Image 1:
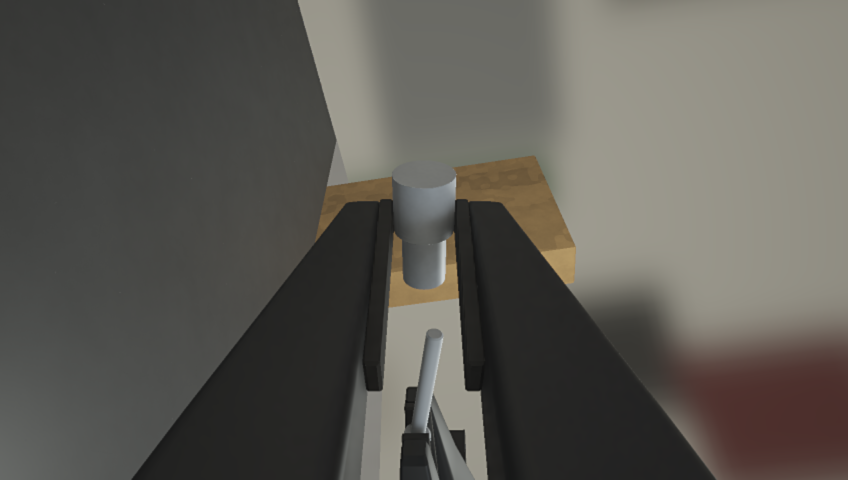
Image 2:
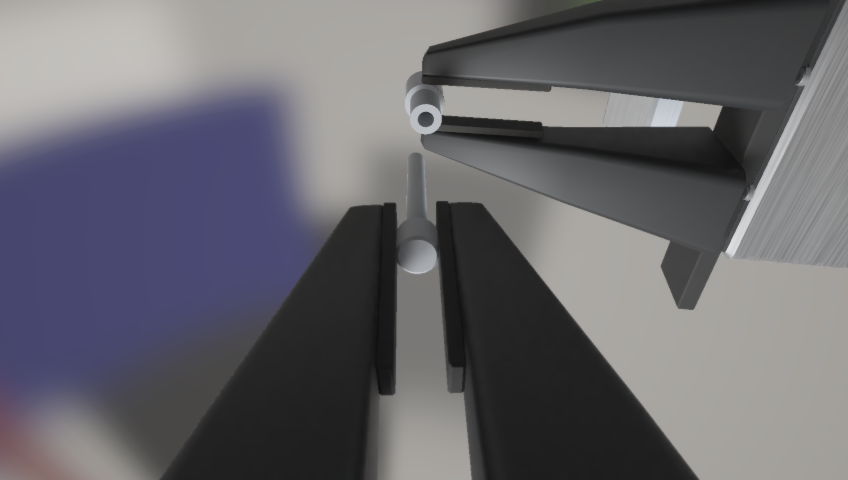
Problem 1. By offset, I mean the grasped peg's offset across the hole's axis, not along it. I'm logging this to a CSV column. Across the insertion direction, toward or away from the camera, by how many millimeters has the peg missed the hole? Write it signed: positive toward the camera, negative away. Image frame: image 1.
-3.0
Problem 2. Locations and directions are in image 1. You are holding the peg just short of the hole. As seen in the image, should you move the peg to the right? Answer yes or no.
No
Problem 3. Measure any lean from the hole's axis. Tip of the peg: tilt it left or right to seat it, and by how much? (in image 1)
Left by 7°
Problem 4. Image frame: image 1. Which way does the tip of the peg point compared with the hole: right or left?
Right
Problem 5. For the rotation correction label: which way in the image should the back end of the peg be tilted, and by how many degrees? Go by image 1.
Right, 7°
